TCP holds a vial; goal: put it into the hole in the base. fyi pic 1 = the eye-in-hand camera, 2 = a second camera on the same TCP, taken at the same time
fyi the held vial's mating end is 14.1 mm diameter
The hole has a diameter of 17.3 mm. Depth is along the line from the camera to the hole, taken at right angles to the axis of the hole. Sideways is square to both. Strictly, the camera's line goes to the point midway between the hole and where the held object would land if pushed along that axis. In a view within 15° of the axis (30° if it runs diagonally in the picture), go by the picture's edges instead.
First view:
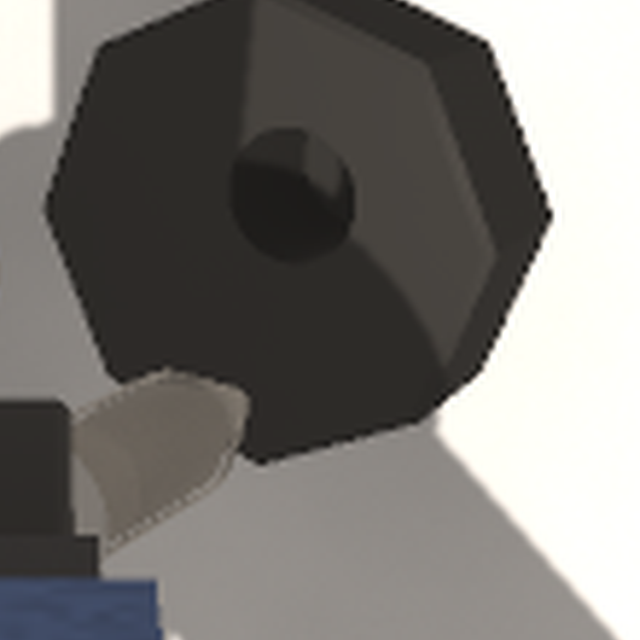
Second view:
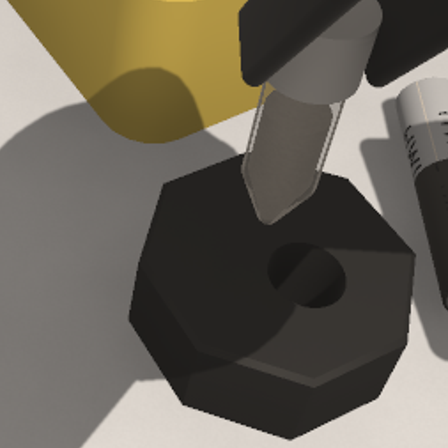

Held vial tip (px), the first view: (234, 403)
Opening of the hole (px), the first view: (291, 196)
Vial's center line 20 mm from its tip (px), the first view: (140, 455)
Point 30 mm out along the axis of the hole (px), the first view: (179, 247)
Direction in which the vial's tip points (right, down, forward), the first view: [0.55, -0.32, 0.77]
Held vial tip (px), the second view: (266, 217)
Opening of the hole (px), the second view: (306, 274)
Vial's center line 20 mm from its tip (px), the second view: (287, 147)
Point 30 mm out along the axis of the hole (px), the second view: (338, 190)
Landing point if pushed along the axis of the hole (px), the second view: (239, 305)
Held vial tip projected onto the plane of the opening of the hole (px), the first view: (345, 332)
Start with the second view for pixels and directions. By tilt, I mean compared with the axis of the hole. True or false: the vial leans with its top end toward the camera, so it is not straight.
False
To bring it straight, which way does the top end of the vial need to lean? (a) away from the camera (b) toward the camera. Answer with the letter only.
b
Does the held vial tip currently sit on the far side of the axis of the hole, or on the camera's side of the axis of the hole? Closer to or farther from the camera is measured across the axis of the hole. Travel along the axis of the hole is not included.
Camera's side
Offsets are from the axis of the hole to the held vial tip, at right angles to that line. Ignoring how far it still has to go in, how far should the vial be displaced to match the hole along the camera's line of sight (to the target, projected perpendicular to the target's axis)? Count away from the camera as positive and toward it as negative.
+14.4 mm
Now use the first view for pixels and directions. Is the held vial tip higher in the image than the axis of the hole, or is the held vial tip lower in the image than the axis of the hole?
Lower
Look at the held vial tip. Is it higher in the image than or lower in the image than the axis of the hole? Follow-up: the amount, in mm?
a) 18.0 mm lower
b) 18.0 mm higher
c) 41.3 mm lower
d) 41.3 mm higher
a
